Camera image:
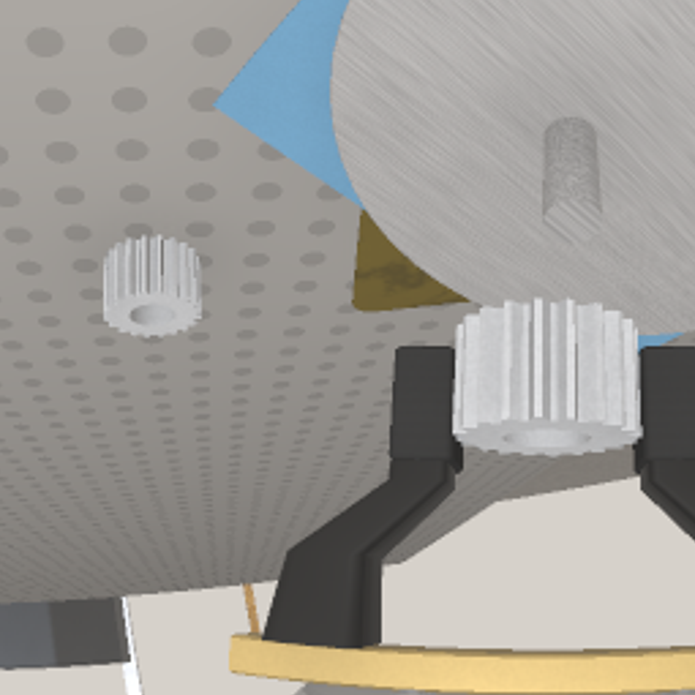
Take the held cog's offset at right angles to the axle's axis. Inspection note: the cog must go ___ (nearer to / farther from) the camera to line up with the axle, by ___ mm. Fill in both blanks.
Nearer to, 3.0 mm
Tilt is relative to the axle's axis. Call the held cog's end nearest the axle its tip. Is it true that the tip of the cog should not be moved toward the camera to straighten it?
Yes
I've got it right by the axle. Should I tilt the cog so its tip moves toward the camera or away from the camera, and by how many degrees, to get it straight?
Tip away from the camera, 18°
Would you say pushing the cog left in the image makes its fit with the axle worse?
Yes
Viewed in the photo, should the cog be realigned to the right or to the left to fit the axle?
Right
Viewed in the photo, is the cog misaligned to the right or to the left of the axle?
Left
